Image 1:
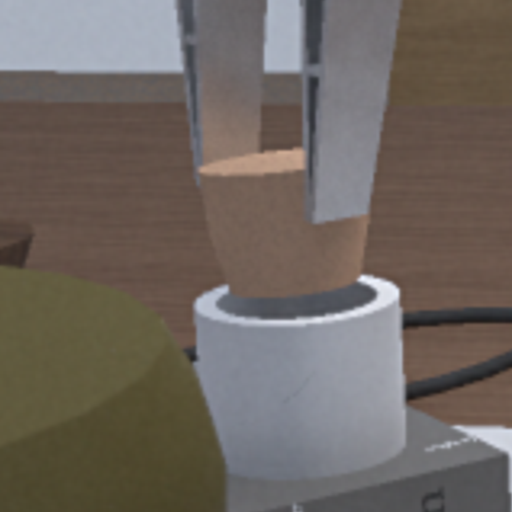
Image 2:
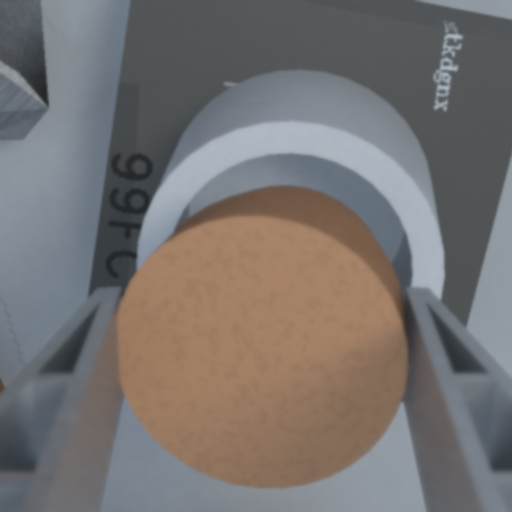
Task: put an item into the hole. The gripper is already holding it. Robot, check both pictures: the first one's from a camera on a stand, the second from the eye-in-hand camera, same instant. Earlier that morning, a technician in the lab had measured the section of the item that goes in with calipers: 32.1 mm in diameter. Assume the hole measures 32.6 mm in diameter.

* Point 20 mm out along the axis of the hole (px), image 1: (292, 200)
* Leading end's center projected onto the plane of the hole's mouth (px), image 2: (288, 273)
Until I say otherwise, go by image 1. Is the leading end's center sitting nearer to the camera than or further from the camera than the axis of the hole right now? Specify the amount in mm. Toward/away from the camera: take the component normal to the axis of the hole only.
0 mm
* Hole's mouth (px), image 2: (289, 271)
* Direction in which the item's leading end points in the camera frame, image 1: [0.10, 0.99, 0.03]
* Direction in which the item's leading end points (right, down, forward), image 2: [0.15, -0.37, 0.92]
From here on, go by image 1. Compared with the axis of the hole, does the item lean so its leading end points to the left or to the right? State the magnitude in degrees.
Right, 3°
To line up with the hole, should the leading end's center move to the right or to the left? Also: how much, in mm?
0 mm
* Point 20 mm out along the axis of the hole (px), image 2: (281, 330)
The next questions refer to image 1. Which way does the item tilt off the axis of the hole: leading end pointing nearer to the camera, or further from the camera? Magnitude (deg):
Nearer, 4°
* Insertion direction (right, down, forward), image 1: [0.04, 0.99, 0.09]
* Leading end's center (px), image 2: (287, 281)
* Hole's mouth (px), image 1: (297, 298)
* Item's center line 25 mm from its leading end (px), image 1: (282, 161)
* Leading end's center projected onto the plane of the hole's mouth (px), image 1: (296, 298)
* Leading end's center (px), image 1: (295, 284)
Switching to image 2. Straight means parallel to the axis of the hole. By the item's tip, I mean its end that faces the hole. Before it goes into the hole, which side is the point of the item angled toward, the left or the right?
It's angled toward the right.
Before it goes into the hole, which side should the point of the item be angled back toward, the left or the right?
It should be angled back toward the left.
